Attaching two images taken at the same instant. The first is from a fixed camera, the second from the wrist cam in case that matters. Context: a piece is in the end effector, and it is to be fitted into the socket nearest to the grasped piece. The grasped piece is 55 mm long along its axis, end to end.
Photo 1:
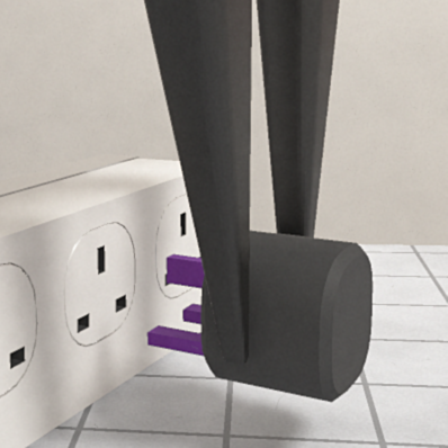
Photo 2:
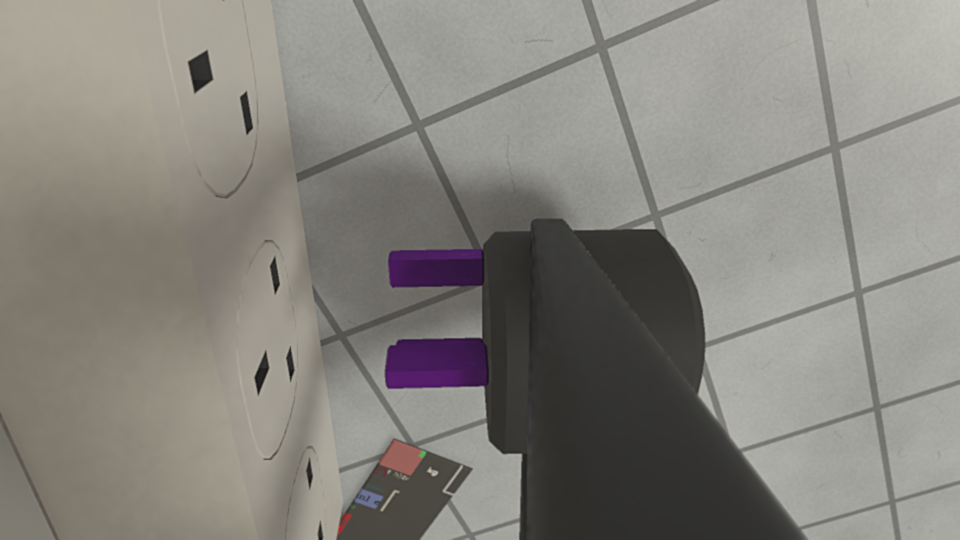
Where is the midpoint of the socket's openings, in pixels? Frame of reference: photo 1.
(101, 283)

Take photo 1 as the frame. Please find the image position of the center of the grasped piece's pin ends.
(169, 292)

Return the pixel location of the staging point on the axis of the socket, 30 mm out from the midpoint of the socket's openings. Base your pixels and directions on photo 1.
(188, 296)

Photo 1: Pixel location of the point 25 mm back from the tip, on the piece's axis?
(247, 305)

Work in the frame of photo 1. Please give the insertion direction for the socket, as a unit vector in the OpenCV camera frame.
[-0.84, -0.06, 0.54]

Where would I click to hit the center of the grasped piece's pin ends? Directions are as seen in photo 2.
(389, 342)

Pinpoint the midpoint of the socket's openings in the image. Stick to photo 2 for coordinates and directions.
(271, 348)

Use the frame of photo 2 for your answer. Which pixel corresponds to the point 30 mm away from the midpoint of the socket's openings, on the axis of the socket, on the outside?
(425, 345)

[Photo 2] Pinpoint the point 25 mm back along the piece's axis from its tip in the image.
(517, 339)

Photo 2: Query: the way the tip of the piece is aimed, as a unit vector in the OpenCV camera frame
[-1.00, 0.02, -0.04]

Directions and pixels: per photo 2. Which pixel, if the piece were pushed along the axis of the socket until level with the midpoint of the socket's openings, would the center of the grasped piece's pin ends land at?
(271, 344)

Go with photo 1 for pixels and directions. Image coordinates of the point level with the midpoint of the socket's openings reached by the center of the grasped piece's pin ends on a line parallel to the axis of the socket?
(103, 282)

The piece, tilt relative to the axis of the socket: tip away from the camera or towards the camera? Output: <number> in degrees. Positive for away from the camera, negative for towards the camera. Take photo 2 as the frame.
-1

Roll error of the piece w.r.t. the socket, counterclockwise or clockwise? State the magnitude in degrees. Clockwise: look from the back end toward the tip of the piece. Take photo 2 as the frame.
1 deg counterclockwise

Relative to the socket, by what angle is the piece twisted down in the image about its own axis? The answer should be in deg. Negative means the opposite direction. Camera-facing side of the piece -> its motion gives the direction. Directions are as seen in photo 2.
+1

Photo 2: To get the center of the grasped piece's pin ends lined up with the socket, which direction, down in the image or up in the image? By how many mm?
1 mm down

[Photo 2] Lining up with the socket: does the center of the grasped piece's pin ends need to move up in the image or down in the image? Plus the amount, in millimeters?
1 mm down
